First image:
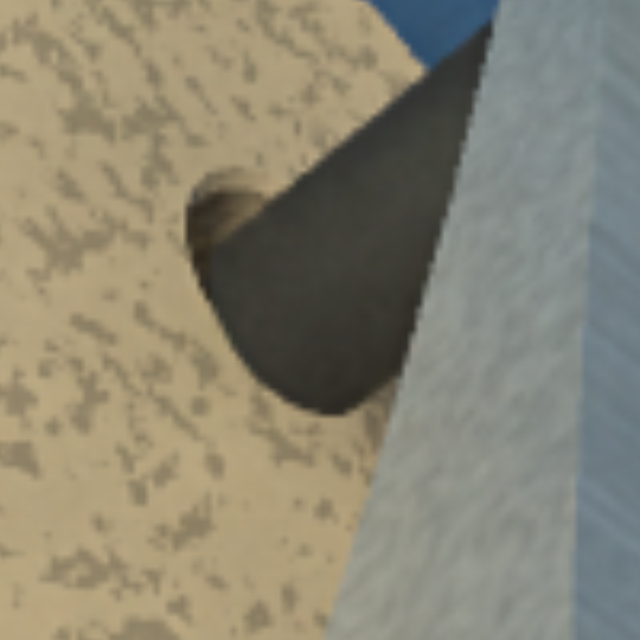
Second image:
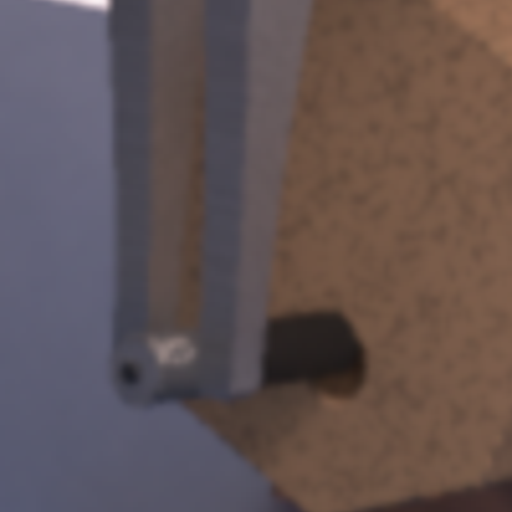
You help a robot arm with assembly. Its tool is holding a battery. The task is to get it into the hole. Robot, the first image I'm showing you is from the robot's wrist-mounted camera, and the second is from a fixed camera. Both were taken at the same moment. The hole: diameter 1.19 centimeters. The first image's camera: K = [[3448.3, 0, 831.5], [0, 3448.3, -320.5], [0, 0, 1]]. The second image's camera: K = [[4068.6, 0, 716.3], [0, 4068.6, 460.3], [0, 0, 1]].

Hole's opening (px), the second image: x=334, y=363
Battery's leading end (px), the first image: x=286, y=326
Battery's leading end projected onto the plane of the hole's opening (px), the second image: x=334, y=342
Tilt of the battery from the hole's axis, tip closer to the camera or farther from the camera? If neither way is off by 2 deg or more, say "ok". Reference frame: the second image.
ok
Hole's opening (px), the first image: x=289, y=282
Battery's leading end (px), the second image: x=333, y=342
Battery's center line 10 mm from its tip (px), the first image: x=426, y=214
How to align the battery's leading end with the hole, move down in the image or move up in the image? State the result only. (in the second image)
Down
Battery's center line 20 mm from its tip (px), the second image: x=245, y=355
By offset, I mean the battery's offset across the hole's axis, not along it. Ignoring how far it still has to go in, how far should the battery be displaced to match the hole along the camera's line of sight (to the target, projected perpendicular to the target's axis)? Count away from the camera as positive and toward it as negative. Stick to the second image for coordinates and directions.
+1 mm
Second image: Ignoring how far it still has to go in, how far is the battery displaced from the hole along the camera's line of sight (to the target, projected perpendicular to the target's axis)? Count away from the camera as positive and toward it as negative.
-1 mm
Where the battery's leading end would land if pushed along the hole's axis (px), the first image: x=284, y=327
